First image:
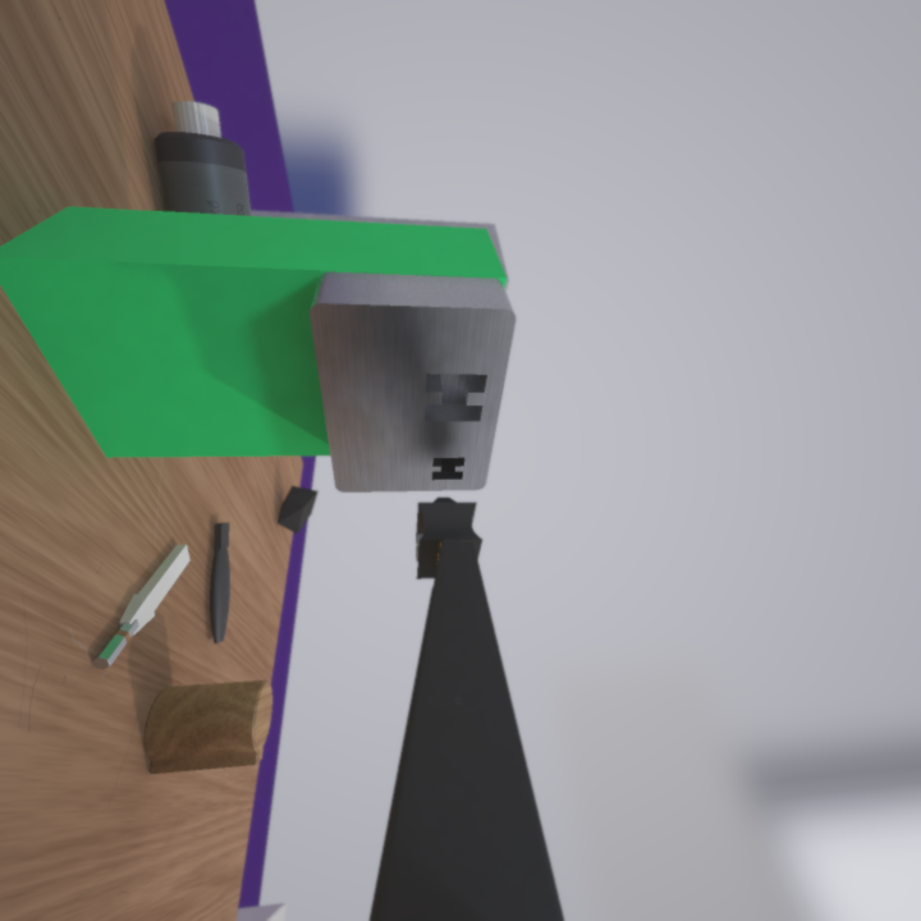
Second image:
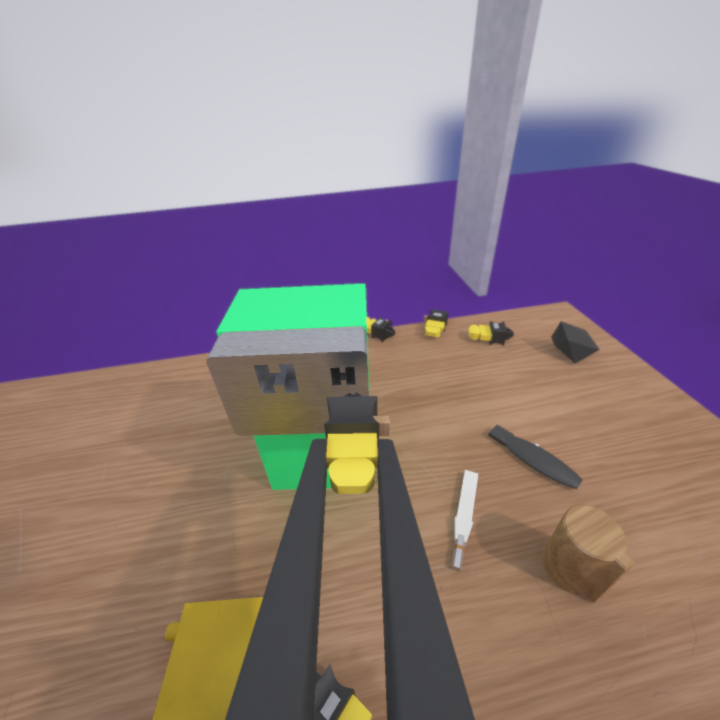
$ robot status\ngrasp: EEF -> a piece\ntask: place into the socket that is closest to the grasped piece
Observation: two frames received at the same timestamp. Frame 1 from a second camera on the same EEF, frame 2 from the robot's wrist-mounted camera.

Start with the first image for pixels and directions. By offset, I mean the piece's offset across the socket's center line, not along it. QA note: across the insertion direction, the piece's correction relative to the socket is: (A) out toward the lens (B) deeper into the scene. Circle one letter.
A

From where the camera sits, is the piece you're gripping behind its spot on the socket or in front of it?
Behind

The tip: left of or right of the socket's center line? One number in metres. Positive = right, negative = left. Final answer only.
-0.0027

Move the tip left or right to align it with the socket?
right

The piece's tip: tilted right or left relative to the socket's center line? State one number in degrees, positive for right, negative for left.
0

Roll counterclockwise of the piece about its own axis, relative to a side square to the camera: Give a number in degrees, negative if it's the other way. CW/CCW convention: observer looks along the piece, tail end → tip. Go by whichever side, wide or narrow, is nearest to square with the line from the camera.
-8
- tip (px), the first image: (443, 500)
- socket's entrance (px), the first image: (448, 469)
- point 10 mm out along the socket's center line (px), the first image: (450, 491)
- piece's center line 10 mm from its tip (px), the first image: (445, 525)
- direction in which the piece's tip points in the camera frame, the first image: [-0.09, -0.68, 0.73]
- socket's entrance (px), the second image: (343, 376)
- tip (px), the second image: (353, 395)
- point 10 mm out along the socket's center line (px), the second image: (342, 392)
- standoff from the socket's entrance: 0.0101 m
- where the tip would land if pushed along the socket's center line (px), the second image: (353, 379)
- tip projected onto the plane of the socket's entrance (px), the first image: (441, 478)

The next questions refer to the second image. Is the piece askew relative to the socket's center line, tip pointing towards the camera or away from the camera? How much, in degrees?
0 deg
